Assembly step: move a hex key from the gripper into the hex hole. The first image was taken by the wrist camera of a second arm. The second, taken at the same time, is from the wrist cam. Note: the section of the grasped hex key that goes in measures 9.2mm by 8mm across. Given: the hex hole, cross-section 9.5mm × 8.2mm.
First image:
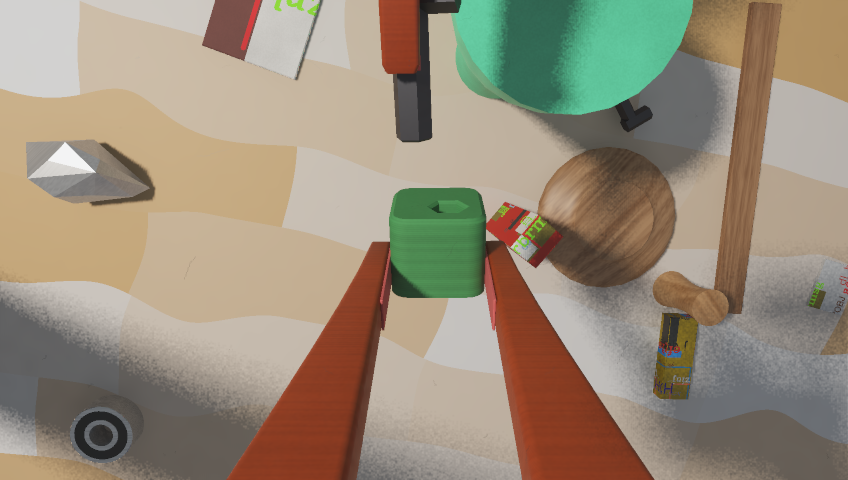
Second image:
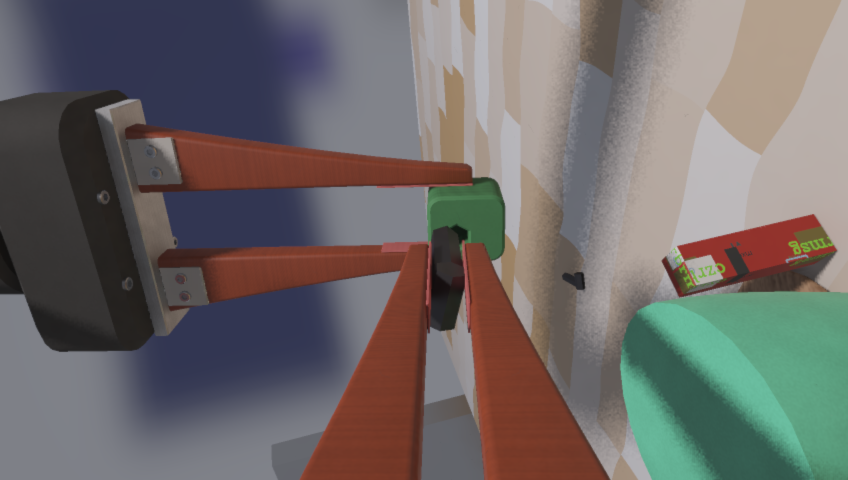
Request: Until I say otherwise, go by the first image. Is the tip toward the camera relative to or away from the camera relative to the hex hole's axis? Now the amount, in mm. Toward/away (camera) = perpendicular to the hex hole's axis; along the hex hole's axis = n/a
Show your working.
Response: The first image: tip at [414, 139], hex hole at [448, 206]
The second image: tip at [443, 238], hex hole at [456, 238]
Let g be the gap along the axis, d the offset away from the first image's camera, and s the offset to the right in the first image
s ≈ -8.5 mm
In the first image it looks 16.5 mm out along the axis: 0.94 g + 0.34 d + 0.01 s = 16.5
In the second image it looks -4.1 mm across the axis (right is positive): 1.0 d - 0.04 s = -4.1
Solving: g = 19.2 mm, d = -4.4 mm
Answer: toward, 4.4 mm

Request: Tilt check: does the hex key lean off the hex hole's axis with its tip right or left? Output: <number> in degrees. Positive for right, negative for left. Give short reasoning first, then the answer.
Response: Tip at [414, 139]
10 mm back along its center line: [412, 98]
If it were straight, that would be at [413, 98]
The difference has a component of 1.1 px left
At about 4.16 px/mm, that's 1.1 / 4.16 = 0.3 mm
Its back end leans asin(0.3 / 10) = 2° that way, so its tip points right
Answer: 2

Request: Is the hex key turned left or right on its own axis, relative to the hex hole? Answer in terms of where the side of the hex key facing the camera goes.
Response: left

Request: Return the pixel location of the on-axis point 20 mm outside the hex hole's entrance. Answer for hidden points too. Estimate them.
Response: [448, 132]

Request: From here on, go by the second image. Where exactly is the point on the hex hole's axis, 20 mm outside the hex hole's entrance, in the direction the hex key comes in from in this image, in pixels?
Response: [458, 262]

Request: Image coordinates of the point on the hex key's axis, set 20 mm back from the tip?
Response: [446, 264]

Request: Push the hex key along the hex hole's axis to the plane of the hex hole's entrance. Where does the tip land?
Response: [443, 216]

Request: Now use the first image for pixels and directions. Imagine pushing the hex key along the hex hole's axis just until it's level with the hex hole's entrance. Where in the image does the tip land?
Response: [415, 212]
